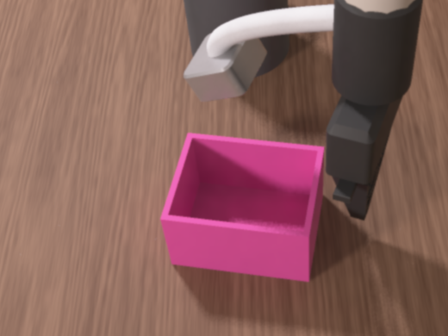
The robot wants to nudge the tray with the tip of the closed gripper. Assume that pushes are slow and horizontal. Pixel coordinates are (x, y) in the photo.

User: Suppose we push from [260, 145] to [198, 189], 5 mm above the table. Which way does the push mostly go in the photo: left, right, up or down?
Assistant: left

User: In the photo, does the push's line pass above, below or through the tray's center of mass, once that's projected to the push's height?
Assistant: Above it

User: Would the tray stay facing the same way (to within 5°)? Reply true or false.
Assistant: false
